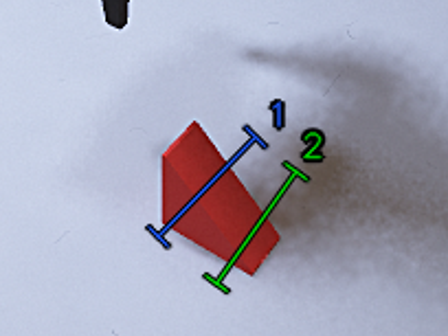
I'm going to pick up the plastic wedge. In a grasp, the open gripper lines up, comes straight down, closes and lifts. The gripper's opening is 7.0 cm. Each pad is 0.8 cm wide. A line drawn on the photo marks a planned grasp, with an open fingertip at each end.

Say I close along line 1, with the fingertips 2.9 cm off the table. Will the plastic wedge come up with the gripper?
Yes
